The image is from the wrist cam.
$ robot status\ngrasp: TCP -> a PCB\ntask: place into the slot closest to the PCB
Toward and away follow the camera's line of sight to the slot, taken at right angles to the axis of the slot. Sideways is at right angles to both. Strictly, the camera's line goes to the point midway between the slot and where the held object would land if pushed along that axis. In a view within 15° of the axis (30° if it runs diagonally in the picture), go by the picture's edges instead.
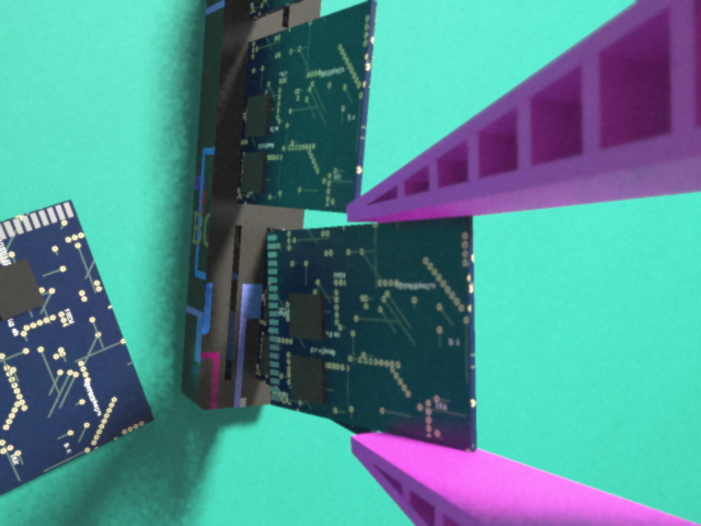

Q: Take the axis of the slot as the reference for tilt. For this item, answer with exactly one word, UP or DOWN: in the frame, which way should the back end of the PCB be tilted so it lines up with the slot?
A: DOWN
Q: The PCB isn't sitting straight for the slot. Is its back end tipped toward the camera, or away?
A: Away
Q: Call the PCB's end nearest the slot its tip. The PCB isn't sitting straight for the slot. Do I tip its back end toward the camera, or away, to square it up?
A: Toward
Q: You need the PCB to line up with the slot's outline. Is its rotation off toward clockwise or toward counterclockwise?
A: It's off toward counterclockwise.
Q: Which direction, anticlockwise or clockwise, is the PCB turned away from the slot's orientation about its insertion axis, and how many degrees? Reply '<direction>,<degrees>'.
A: anticlockwise,2.2
